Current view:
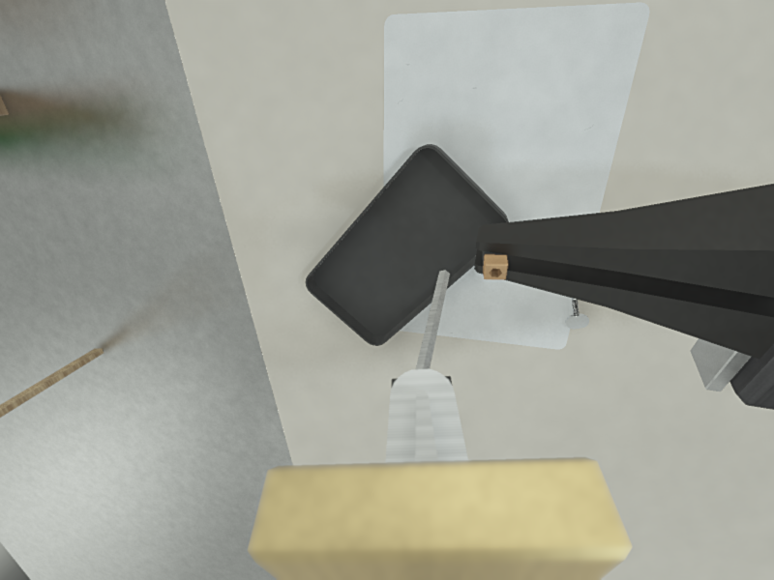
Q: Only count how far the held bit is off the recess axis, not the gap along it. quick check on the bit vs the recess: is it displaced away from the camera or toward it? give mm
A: toward the camera, 3.4 mm

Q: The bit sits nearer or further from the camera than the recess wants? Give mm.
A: Nearer, 3.4 mm.

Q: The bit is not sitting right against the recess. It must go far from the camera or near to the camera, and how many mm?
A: Far from the camera, by 3.4 mm.

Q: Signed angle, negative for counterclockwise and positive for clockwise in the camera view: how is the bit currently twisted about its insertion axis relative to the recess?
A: -18°

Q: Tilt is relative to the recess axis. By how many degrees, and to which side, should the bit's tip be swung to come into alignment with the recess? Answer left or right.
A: 5 degrees, left

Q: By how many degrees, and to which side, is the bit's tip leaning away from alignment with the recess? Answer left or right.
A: 5 degrees, right

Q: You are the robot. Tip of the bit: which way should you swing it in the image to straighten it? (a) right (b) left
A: b

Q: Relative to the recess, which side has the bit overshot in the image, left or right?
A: Left

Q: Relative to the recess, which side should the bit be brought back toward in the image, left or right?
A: Right

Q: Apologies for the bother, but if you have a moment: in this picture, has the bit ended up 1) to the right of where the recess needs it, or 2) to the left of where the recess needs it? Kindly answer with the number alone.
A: 2
